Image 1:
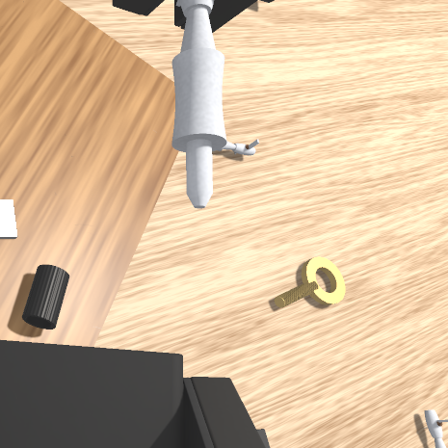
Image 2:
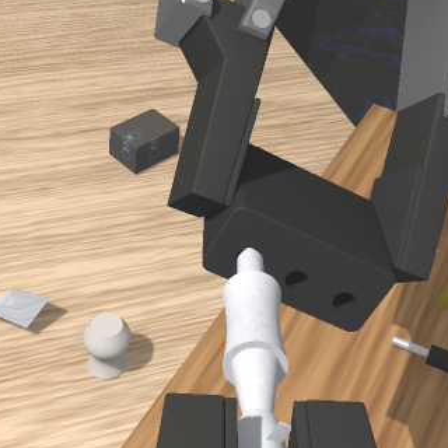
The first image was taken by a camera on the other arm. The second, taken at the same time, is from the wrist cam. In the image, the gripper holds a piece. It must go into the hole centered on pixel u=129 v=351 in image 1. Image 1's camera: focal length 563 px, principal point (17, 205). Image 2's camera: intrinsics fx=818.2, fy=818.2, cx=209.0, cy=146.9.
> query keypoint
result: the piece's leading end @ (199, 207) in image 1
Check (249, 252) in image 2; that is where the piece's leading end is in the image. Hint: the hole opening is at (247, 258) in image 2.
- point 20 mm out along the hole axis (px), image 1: (131, 254)
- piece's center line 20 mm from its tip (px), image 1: (198, 107)
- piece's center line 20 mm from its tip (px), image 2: (253, 323)
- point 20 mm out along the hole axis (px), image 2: (249, 316)
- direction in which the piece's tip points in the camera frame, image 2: [0.02, -0.46, 0.89]
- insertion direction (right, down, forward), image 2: [0.02, -0.46, 0.89]
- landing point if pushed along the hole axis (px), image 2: (246, 180)
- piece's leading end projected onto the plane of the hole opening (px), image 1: (200, 354)

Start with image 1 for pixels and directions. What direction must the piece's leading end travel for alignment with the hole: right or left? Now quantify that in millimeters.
12.9 mm left

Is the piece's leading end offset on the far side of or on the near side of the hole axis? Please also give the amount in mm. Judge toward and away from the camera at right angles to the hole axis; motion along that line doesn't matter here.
15.3 mm to the near side

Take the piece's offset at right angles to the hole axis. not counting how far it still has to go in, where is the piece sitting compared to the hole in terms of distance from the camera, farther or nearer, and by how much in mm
nearer, 15.3 mm

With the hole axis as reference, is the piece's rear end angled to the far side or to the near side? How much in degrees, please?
0°
